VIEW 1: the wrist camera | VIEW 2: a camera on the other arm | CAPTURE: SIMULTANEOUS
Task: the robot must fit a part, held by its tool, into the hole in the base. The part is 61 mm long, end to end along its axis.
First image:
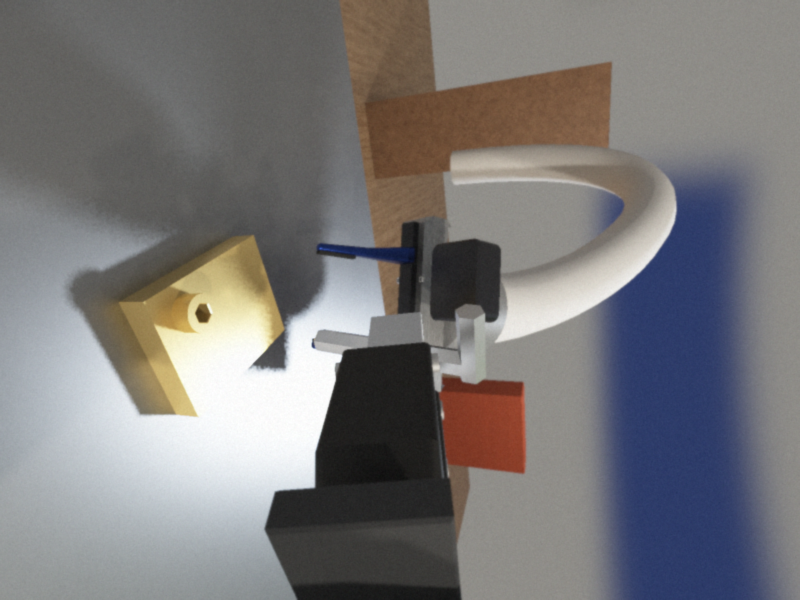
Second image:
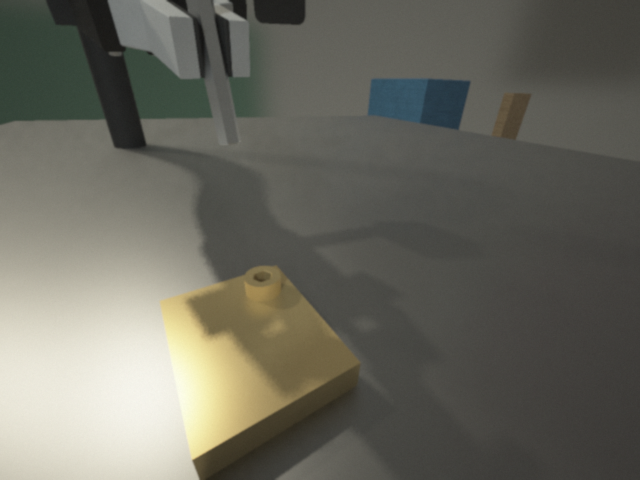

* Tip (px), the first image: [319, 339]
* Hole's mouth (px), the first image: [203, 313]
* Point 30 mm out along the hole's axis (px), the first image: [262, 313]
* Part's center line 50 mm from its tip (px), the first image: [450, 360]
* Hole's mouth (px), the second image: [262, 275]
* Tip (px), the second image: [230, 143]
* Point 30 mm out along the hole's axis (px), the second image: [257, 219]
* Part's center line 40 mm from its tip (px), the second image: [203, 18]
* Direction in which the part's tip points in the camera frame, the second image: [0.08, 0.89, 0.44]
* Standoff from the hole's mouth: 59.9 mm
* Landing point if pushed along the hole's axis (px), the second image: [245, 268]
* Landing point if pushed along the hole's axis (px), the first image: [191, 335]

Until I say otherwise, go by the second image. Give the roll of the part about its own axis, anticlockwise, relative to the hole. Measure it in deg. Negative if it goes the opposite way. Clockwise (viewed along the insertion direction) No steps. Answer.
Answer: 3

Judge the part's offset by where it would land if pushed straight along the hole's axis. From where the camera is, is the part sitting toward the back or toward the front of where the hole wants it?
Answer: back

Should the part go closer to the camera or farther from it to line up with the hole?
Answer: Closer

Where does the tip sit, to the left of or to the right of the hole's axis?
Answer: Left

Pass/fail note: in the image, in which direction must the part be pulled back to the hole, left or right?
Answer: Right

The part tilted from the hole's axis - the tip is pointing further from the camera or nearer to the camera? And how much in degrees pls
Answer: Nearer, 4°

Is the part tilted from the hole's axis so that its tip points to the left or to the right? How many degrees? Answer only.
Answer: Right, 5°

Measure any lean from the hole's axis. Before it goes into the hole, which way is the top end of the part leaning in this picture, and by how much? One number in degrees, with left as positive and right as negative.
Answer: 5°

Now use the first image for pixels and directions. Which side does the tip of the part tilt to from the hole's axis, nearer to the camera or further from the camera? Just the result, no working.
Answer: Further

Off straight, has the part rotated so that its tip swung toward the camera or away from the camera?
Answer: Away from the camera

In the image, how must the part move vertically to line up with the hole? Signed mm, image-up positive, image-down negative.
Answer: +9.5 mm

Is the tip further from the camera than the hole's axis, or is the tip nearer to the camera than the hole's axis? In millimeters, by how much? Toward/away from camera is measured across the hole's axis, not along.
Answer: Nearer, 5.8 mm

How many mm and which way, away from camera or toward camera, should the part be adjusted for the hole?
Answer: 5.8 mm away from the camera.
